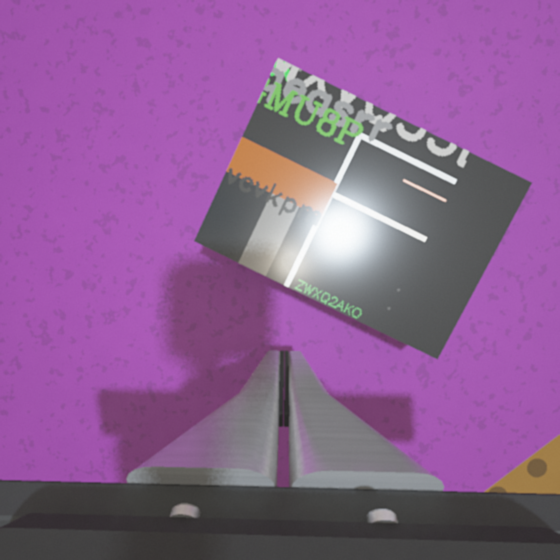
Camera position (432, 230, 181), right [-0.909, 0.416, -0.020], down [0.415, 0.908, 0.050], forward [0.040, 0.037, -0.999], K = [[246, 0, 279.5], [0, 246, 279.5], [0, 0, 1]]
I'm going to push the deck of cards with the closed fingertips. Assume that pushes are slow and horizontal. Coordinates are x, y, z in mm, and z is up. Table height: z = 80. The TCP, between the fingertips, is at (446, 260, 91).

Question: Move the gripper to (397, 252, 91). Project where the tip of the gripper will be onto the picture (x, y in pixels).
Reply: (396, 284)

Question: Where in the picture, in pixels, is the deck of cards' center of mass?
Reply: (352, 218)

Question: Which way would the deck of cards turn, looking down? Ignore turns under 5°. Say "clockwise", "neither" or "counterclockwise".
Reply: counterclockwise

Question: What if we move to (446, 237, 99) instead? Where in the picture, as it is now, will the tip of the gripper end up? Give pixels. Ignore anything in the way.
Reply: (256, 304)

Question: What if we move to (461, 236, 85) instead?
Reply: (225, 311)
